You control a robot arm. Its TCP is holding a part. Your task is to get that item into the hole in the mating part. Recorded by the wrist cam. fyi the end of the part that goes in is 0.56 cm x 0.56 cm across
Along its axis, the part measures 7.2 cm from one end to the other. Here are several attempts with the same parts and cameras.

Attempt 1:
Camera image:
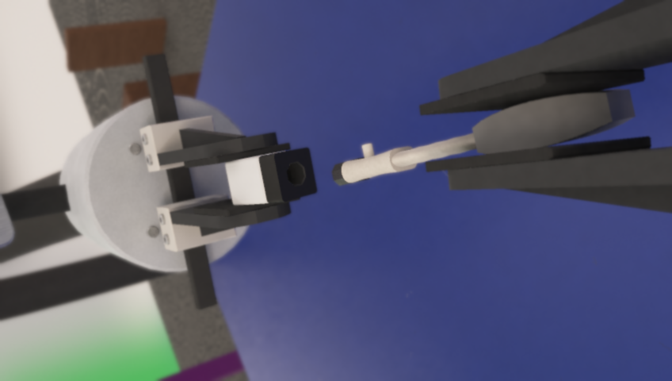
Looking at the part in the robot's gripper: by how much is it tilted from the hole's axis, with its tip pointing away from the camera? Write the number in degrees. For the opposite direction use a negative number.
1
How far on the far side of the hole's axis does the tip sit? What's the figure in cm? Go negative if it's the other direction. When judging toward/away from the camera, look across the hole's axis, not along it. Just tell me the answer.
0.0
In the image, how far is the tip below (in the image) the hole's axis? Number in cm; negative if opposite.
0.2
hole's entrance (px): (296,174)
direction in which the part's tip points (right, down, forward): [-0.67, 0.14, 0.73]

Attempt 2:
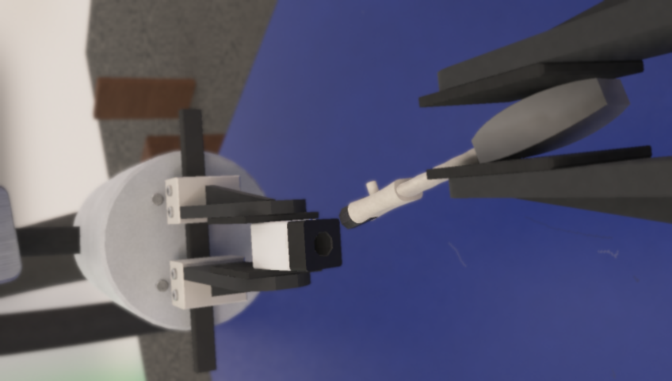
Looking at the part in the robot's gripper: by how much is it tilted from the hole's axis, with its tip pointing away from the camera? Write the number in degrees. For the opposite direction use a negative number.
2
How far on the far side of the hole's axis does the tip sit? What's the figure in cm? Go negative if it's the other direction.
-0.2
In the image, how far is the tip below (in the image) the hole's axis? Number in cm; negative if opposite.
-0.6
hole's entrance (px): (323,244)
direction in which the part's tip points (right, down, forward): [-0.64, 0.33, 0.70]

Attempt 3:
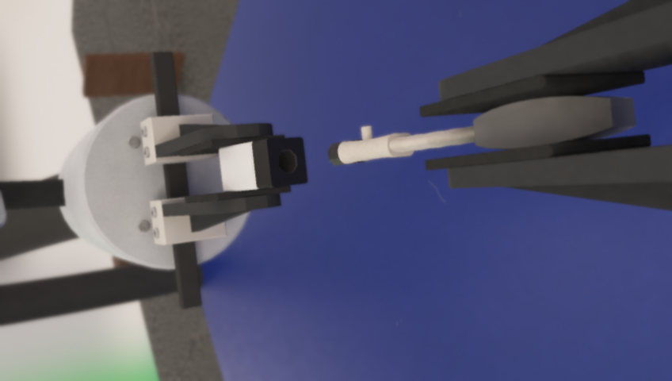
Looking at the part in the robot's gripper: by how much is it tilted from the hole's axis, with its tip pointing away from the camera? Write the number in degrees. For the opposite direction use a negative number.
0
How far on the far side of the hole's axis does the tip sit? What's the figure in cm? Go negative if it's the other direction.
0.0
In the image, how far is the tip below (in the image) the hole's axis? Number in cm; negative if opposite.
0.0
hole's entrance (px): (287,161)
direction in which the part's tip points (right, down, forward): [-0.69, 0.05, 0.72]

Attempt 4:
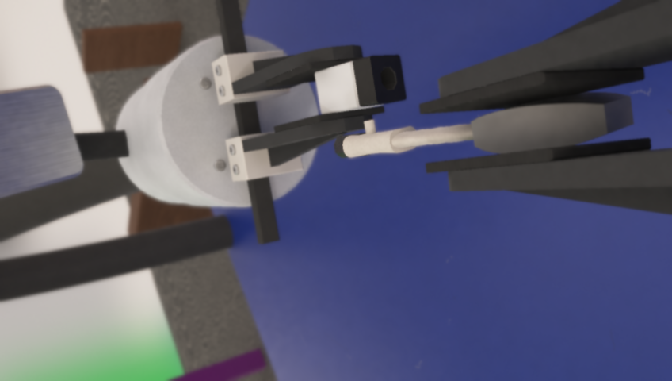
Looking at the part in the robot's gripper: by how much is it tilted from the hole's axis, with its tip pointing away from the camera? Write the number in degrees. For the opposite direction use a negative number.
3
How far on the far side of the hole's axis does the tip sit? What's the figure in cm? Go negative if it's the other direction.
-2.6
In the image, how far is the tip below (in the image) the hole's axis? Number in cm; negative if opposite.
1.5
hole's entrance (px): (388,78)
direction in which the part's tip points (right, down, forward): [-0.65, 0.02, 0.76]

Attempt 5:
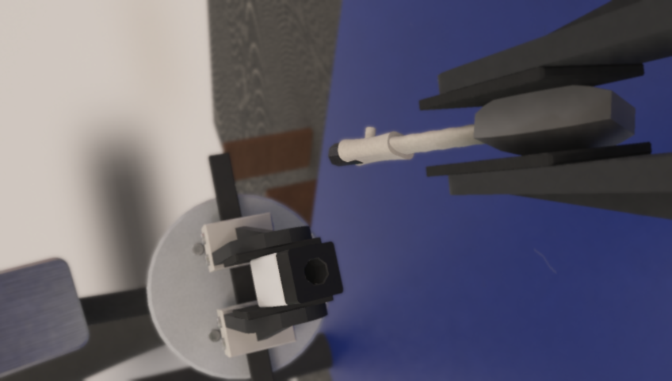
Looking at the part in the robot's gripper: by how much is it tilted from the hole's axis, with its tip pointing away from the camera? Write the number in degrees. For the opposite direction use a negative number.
-11
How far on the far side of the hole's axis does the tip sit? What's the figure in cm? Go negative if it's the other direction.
1.5
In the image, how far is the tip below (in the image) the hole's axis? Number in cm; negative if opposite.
-2.6
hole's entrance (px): (316,271)
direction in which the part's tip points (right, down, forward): [-0.69, 0.05, 0.72]

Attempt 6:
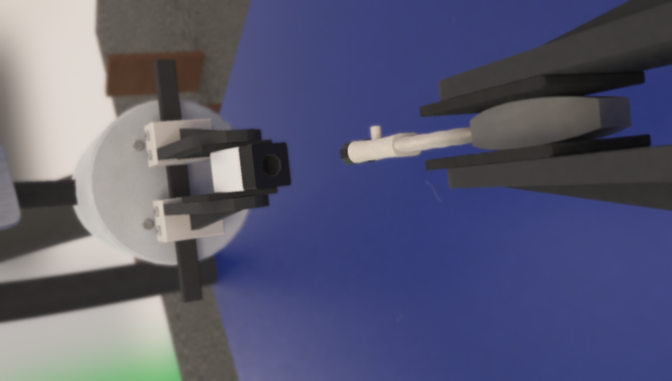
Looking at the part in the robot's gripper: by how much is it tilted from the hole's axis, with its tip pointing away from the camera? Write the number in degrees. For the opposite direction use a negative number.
4
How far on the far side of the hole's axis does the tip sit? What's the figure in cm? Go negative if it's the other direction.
0.0
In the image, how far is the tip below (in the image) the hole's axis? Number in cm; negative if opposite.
0.0
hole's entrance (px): (271,165)
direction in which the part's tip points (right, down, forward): [-0.62, 0.04, 0.79]

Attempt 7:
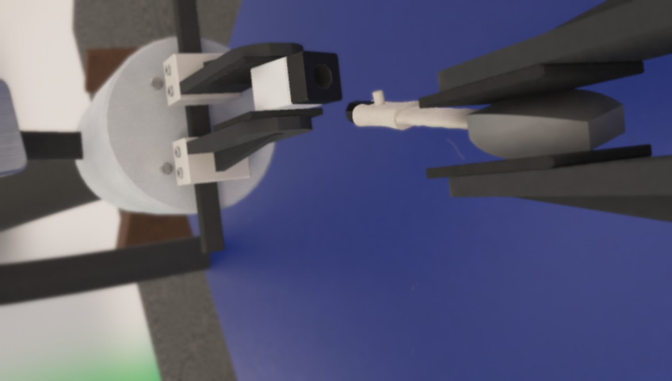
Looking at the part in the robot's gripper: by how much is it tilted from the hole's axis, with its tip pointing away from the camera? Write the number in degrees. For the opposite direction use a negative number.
12
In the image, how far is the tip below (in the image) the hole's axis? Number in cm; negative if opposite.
1.1
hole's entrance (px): (323,76)
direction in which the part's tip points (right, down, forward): [-0.57, -0.14, 0.81]

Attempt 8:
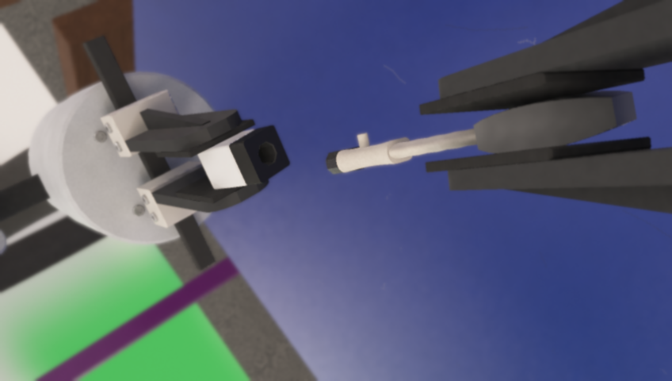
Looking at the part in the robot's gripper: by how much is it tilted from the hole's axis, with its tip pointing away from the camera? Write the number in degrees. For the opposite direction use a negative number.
0
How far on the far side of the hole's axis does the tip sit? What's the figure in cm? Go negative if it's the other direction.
-0.4
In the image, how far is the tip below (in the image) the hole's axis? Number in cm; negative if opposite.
0.5
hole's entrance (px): (267,153)
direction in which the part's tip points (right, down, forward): [-0.71, 0.09, 0.70]
